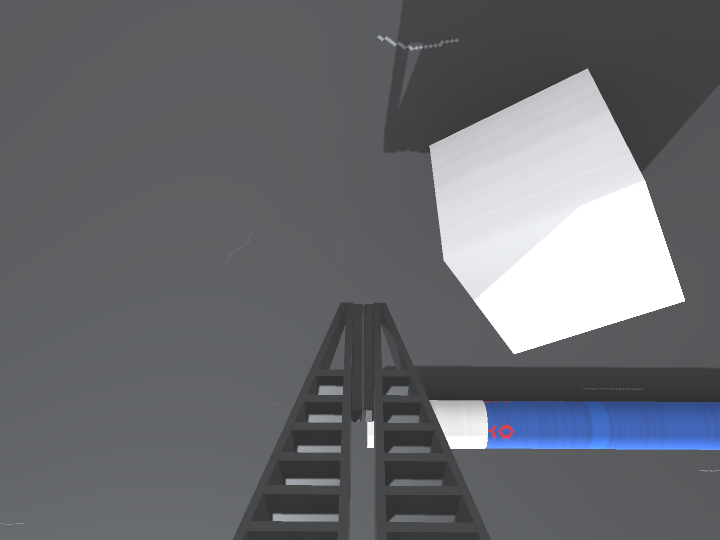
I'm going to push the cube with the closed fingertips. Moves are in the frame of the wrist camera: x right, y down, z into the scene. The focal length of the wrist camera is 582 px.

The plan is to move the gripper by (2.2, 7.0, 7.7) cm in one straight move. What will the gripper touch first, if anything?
Nothing
